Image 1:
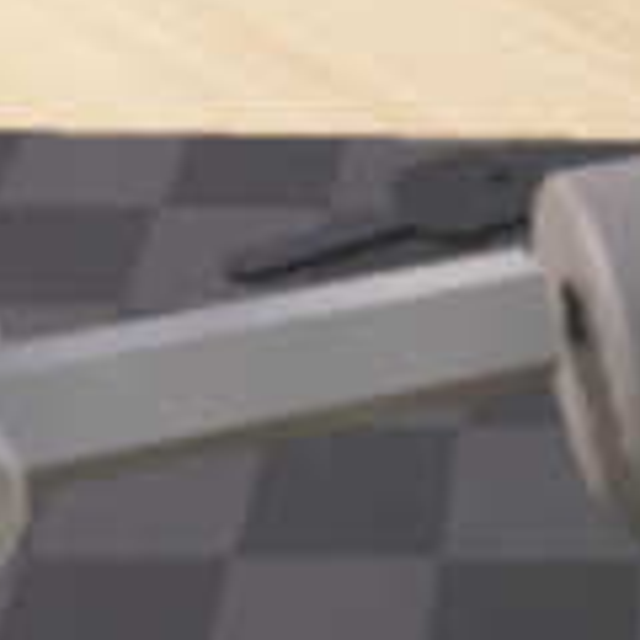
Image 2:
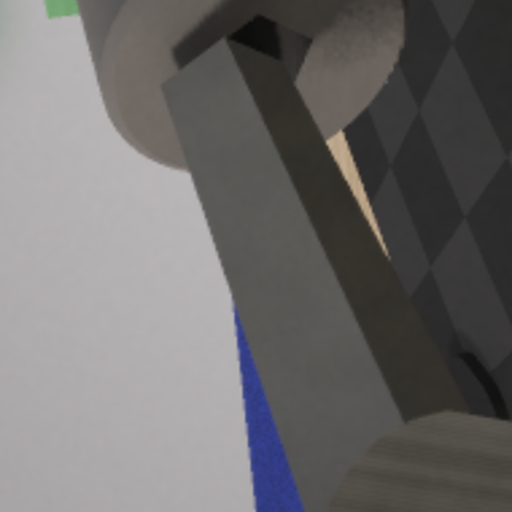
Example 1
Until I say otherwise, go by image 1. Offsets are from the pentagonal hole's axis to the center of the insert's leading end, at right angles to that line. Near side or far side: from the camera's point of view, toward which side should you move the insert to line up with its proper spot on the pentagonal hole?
Far side
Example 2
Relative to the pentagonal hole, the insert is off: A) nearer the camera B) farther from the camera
A
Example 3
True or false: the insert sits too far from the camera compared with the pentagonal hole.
False
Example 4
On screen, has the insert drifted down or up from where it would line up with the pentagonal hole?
Up
